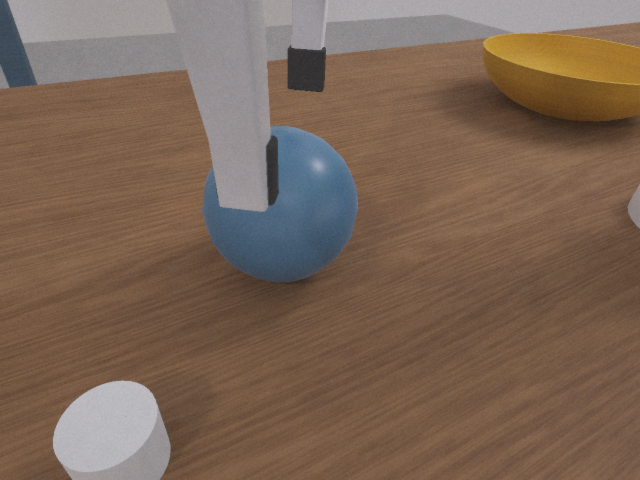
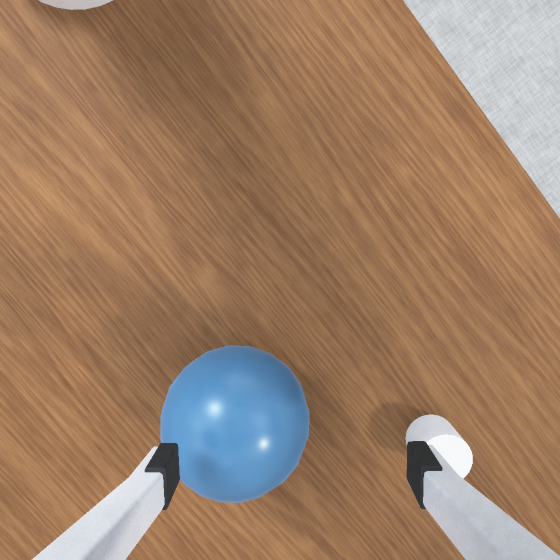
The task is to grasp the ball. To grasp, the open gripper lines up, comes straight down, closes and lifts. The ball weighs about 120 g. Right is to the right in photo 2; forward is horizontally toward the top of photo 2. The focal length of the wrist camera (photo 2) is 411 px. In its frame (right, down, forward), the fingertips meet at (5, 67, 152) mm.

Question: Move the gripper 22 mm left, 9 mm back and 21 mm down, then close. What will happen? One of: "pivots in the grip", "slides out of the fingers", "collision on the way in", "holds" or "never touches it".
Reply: slides out of the fingers

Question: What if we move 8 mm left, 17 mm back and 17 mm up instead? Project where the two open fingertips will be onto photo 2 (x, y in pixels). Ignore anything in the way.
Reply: (144, 538) and (395, 537)

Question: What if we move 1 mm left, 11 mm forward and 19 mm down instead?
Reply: (187, 410) and (391, 409)

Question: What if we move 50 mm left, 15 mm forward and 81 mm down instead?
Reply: (128, 355) and (277, 354)
